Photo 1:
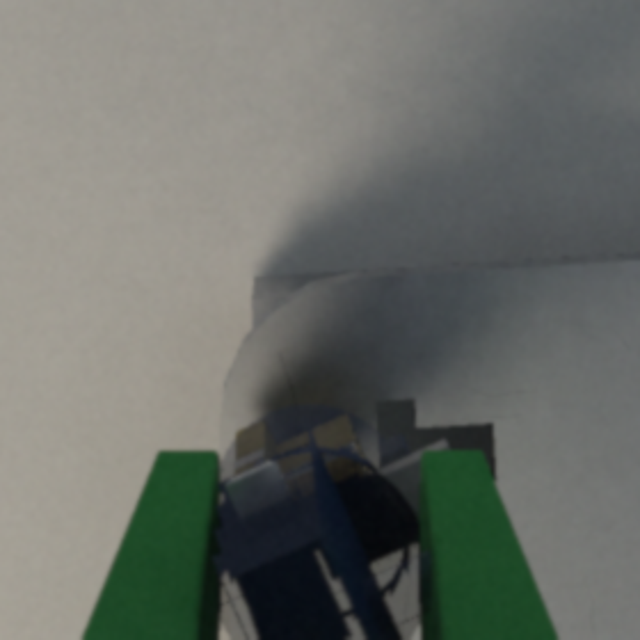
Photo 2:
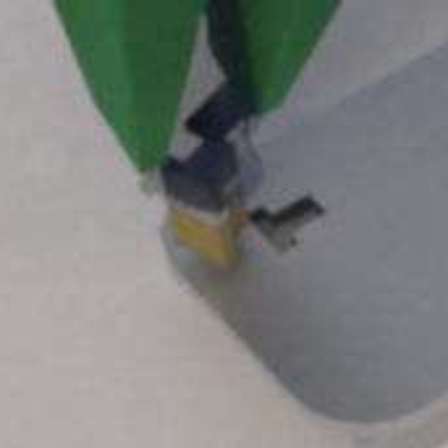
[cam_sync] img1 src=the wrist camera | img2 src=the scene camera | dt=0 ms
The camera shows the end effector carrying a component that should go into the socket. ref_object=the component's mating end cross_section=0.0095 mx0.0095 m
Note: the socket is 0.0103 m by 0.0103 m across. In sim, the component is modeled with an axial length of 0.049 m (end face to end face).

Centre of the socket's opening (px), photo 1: (437, 455)
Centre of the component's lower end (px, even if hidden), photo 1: (307, 456)
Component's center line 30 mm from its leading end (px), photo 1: (320, 581)
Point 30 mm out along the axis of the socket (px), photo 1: (470, 576)
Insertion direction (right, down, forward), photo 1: [-0.01, 0.00, 1.00]
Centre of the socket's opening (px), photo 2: (289, 218)
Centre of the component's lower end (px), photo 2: (220, 238)
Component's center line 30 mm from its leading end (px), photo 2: (191, 92)
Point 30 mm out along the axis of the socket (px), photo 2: (261, 75)
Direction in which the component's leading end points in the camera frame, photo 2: [-0.02, 0.55, 0.83]
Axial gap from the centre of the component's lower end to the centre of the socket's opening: 2.4 mm
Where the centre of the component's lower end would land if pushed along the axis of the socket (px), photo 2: (222, 249)
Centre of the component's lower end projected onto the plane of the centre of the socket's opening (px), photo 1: (307, 449)
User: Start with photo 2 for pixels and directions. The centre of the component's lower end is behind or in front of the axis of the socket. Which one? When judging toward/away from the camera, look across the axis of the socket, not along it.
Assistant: In front
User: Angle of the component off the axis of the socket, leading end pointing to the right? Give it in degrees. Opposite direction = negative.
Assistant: -1.4
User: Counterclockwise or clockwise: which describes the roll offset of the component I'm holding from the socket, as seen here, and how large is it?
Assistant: Counterclockwise, 20.3°.
